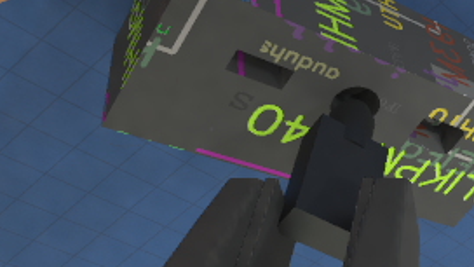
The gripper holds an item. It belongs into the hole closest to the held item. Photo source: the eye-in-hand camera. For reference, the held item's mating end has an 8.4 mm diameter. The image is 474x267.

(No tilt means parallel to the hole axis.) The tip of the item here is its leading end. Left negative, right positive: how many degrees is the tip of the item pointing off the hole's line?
16.9°
